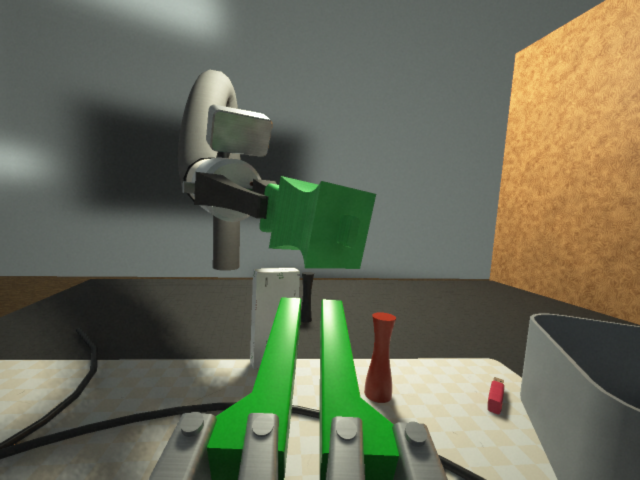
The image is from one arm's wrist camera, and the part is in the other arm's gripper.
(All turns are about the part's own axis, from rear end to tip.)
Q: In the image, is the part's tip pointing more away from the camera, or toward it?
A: toward
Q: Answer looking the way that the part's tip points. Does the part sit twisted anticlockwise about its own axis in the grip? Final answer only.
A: yes
